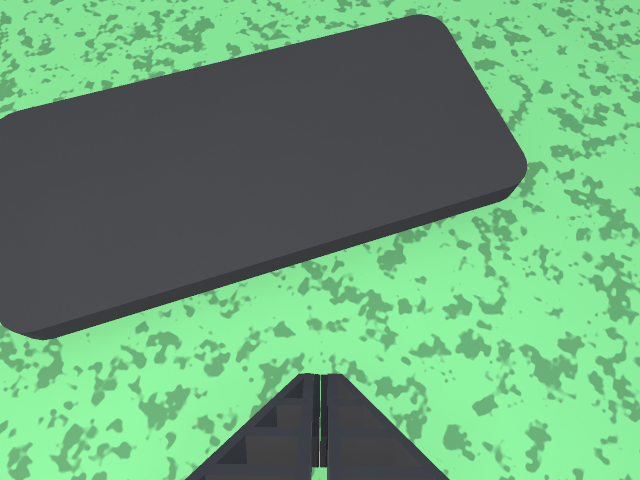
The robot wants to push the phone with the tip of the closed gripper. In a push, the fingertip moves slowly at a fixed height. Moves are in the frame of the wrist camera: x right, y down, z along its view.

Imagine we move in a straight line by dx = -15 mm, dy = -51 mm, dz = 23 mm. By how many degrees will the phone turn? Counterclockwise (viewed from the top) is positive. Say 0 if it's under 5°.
0

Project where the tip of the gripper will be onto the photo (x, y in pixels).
(271, 198)

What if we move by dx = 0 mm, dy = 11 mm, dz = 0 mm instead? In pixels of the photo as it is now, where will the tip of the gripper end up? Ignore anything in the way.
(320, 429)

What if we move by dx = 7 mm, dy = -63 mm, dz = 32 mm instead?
(340, 165)
